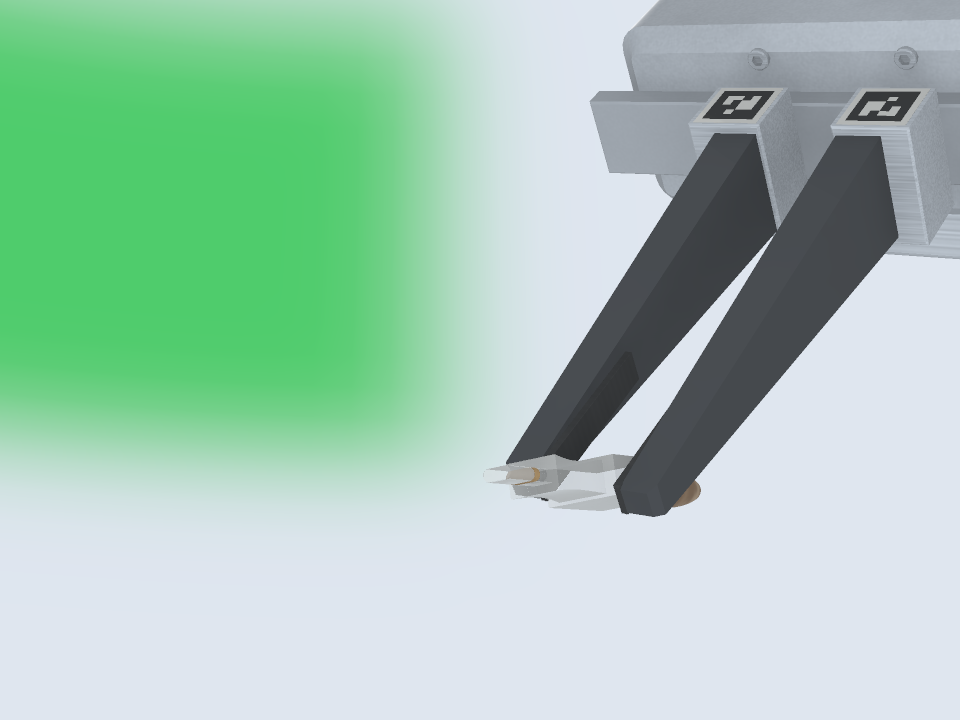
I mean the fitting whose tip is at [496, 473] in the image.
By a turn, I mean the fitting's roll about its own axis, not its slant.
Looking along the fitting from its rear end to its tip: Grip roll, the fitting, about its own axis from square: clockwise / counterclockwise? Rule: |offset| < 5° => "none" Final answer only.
clockwise
